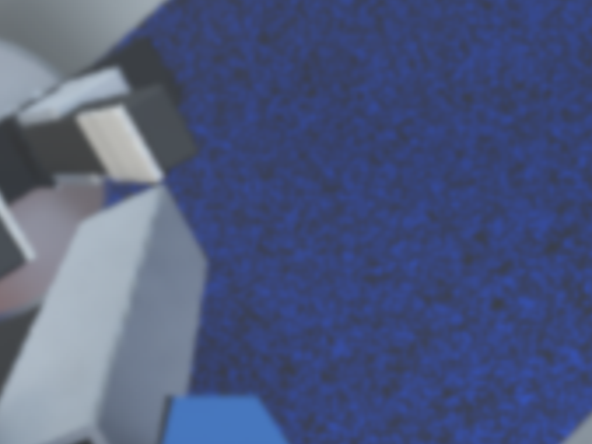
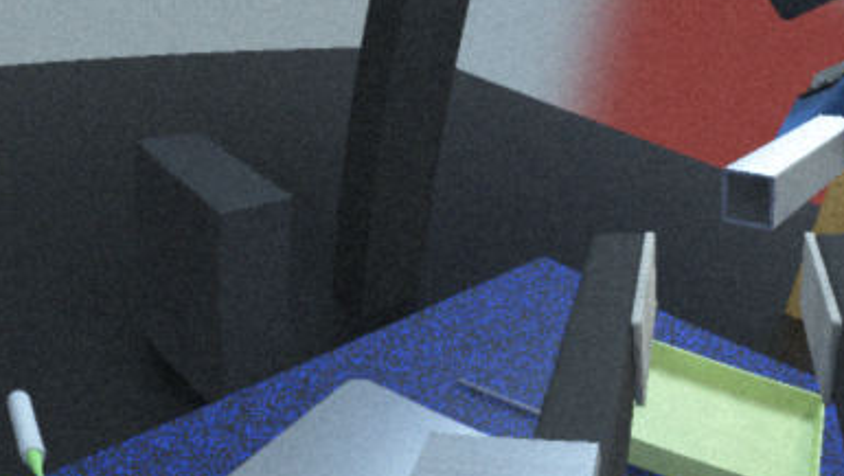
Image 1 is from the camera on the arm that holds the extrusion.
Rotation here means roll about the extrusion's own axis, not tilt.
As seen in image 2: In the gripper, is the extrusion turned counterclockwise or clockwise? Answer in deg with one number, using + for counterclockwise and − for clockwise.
-26
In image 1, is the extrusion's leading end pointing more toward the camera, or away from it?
away
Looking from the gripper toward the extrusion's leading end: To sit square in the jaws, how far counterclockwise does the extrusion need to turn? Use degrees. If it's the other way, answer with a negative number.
-26
